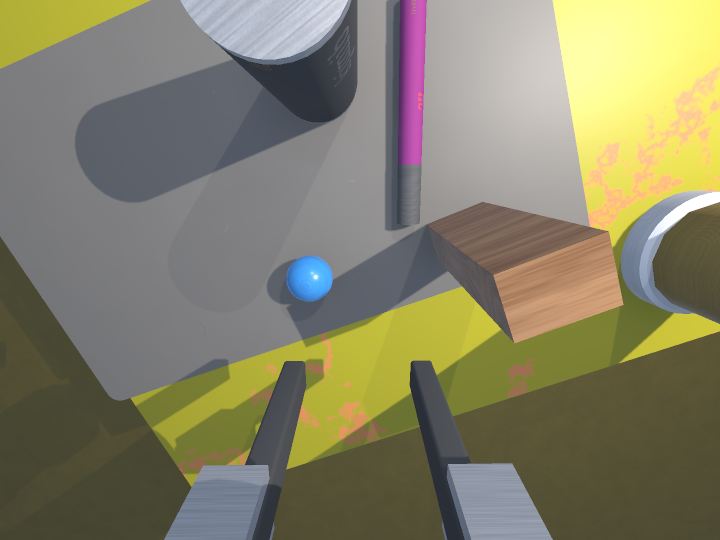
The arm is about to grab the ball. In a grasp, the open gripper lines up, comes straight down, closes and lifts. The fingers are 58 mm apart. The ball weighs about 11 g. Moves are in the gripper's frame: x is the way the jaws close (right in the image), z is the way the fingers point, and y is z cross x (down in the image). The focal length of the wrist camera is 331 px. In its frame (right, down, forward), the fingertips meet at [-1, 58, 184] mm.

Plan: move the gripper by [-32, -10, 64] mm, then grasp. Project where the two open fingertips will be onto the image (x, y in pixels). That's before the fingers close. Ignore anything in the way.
[275, 311] and [354, 311]

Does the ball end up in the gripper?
No
